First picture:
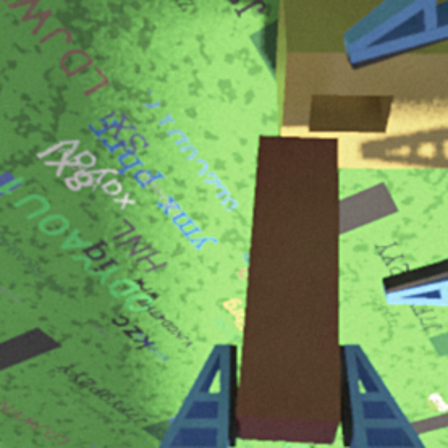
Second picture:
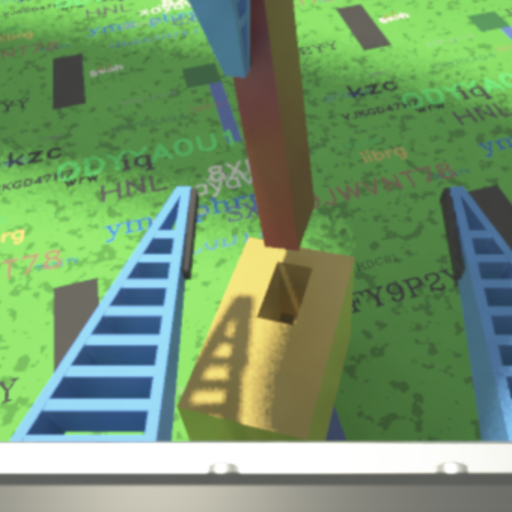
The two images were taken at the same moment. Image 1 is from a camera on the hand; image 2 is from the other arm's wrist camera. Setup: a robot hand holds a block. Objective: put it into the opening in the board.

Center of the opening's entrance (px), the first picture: (349, 114)
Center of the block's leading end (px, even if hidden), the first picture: (297, 149)
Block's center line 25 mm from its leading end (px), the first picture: (294, 227)
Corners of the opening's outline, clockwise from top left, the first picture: (311, 94), (394, 95), (386, 133), (307, 132)
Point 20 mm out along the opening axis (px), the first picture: (357, 166)
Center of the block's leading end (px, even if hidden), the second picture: (290, 227)
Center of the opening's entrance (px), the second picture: (285, 292)
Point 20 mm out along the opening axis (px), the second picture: (281, 245)
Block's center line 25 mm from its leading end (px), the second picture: (280, 155)
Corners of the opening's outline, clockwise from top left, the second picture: (277, 261), (312, 268), (294, 325), (256, 317)
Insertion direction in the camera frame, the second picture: [0.05, 0.69, 0.72]
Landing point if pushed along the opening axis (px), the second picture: (292, 254)
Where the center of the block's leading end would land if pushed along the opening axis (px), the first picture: (295, 119)
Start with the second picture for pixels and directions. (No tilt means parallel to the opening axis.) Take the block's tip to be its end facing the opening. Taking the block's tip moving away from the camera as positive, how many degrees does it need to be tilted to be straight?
5°
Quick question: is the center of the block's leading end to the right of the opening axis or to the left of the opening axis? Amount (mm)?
3 mm right
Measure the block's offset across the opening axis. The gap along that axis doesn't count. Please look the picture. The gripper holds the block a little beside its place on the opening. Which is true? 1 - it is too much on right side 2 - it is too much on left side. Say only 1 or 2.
1
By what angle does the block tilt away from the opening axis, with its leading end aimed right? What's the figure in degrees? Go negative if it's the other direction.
3
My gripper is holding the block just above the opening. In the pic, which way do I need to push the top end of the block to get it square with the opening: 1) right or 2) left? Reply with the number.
1
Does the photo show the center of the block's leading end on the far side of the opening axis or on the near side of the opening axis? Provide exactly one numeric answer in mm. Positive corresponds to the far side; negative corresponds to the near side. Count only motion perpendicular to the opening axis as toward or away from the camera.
13
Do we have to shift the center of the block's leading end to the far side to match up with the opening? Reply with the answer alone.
No
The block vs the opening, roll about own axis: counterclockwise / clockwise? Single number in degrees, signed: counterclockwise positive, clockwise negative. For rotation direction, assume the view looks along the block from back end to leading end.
1
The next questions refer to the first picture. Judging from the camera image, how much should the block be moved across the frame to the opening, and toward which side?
14 mm toward the right
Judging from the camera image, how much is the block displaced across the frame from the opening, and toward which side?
14 mm toward the left
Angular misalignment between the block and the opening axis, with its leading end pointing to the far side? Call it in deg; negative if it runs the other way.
-4
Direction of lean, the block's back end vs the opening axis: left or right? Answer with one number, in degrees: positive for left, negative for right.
4
